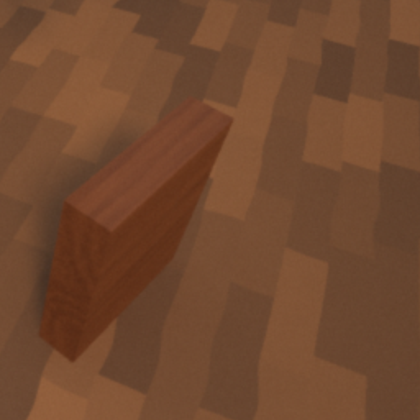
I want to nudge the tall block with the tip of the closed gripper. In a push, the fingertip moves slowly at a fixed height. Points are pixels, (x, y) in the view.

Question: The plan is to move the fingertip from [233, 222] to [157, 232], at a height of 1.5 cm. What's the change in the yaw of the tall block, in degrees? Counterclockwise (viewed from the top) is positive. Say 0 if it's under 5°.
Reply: 25
